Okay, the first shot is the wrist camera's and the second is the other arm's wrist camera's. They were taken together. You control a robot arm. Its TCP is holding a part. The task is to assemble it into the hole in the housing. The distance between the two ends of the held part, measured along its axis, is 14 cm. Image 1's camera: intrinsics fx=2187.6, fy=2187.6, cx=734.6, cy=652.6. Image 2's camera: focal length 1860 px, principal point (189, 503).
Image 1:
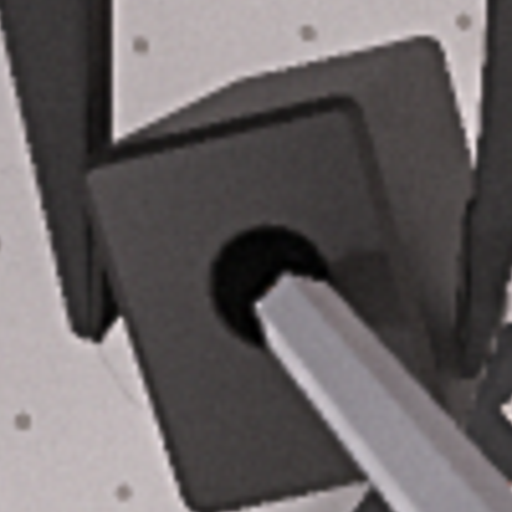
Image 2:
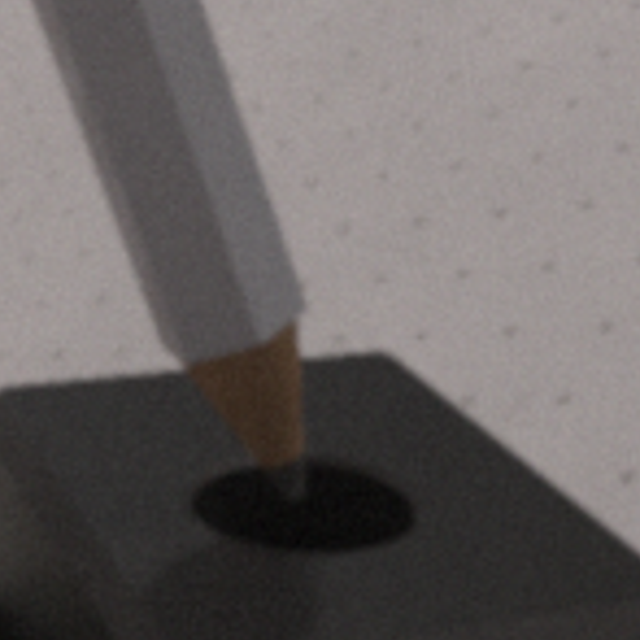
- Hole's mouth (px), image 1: (271, 288)
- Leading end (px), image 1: (276, 287)
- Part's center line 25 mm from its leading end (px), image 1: (330, 353)
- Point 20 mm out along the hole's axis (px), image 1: (235, 326)
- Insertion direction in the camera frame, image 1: [-0.02, -0.34, 0.94]
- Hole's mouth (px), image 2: (304, 500)
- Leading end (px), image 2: (295, 496)
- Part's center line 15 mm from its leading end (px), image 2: (207, 252)
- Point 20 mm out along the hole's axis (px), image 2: (327, 152)
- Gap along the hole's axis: 0.03 cm
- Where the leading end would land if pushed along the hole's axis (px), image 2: (294, 501)
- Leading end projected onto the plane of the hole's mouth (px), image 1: (276, 287)

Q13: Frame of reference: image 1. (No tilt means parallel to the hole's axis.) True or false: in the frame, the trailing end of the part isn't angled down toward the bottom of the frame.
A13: False

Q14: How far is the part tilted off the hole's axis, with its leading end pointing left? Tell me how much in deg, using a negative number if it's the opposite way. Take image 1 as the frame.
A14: 21

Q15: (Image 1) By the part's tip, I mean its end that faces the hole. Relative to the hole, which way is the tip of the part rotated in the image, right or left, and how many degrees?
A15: Left, 21 degrees

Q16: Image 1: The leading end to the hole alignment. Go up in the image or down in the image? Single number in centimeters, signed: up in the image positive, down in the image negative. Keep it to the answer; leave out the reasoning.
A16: -0.01
